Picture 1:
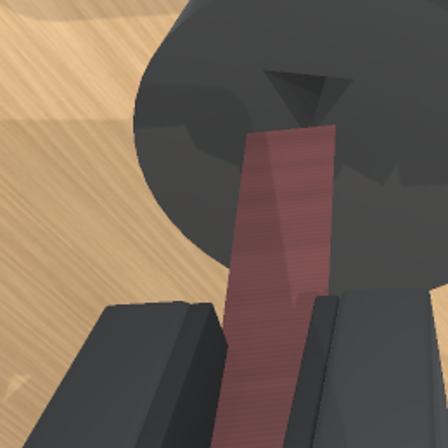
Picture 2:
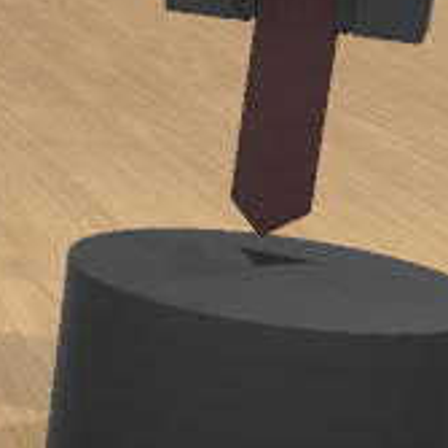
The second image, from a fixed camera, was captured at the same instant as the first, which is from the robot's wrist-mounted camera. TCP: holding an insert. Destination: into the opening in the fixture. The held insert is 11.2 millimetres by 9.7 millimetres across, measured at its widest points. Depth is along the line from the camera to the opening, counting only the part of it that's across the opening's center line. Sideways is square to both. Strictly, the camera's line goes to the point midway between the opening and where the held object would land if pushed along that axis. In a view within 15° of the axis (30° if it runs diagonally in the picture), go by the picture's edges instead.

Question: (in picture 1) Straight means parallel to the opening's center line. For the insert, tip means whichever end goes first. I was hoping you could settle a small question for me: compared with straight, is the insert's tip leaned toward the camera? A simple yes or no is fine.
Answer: Yes
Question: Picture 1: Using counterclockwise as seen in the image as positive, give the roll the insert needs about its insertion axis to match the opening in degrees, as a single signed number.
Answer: -11.3
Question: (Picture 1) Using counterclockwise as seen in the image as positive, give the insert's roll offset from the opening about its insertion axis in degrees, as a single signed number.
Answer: 11.3
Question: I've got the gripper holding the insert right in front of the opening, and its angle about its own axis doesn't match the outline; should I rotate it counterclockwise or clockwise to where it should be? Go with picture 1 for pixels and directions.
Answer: Rotate it 11.3° clockwise.
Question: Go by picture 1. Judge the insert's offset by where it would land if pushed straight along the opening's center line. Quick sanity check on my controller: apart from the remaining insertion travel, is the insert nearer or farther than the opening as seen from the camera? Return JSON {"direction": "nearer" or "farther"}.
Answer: {"direction": "farther"}
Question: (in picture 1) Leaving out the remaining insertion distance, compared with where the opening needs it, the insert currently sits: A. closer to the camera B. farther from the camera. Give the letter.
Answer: B
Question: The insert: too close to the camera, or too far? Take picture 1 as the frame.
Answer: Too far
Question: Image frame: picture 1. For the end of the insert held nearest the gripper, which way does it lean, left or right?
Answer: right
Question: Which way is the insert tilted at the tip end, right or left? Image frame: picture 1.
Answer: Left
